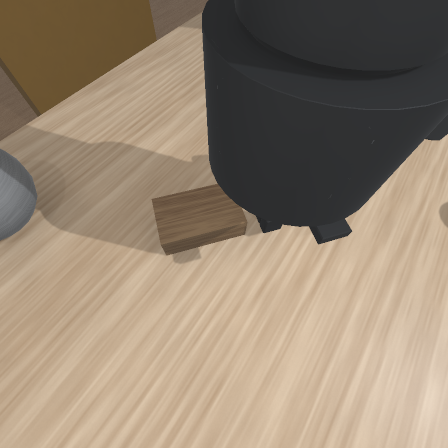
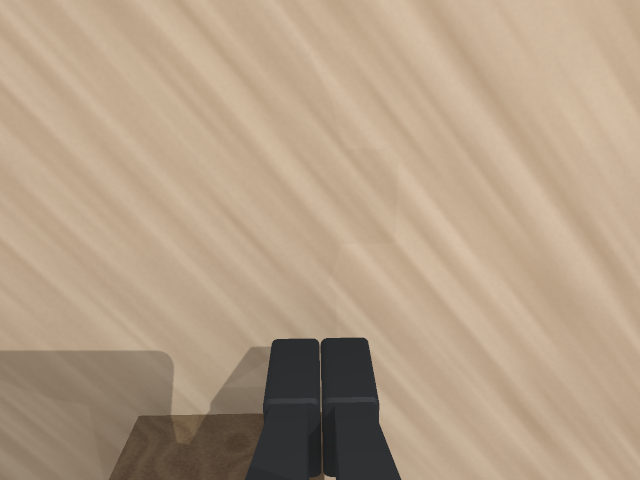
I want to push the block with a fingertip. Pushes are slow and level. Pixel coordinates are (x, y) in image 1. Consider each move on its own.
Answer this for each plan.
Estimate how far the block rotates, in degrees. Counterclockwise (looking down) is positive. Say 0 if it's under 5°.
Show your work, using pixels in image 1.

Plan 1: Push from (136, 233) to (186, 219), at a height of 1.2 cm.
Center of mass: (199, 217)
The line of the push goes through the center of mass.
That leaves almost no lever to turn it.
Answer: 0

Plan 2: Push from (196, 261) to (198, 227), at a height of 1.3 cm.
Center of mass: (199, 217)
The line of the push goes through the center of mass.
That leaves almost no lever to turn it.
Answer: 0

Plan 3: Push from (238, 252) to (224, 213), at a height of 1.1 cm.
Center of mass: (199, 217)
Looking along the push, its line passes 1.9 cm right of the center of mass.
Pushing on the right turns it counterclockwise.
Answer: 30

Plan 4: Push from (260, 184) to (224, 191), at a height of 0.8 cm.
Center of mass: (199, 217)
Looking along the push, its line passes 2.0 cm right of the center of mass.
Pushing on the right turns it counterclockwise.
Answer: 7
